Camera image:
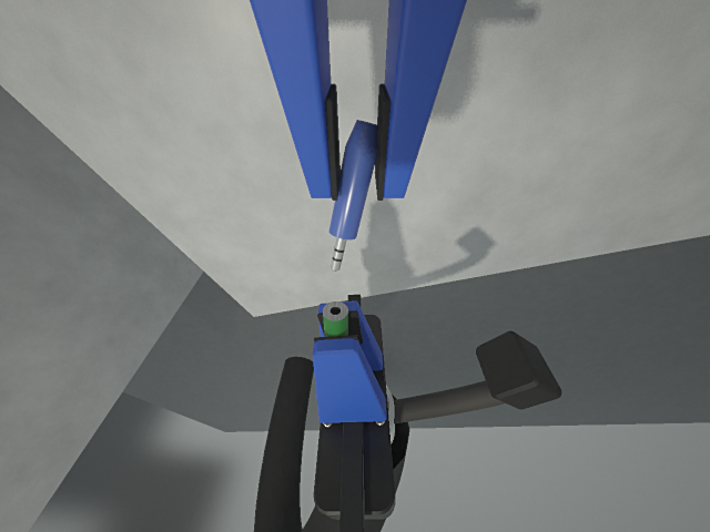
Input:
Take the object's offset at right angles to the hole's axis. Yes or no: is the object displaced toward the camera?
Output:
No
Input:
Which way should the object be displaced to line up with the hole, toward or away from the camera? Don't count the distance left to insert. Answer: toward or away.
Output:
toward
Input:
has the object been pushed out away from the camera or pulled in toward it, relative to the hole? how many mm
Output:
pushed out away from the camera, 3.3 mm
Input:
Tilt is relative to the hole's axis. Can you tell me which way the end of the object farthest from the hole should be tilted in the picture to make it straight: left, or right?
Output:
Left
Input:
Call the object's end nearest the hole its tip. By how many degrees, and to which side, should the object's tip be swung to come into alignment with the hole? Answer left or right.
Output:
13 degrees, right
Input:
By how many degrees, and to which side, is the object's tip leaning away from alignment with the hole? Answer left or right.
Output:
13 degrees, left
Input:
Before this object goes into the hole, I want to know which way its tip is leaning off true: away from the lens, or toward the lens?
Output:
Toward the lens
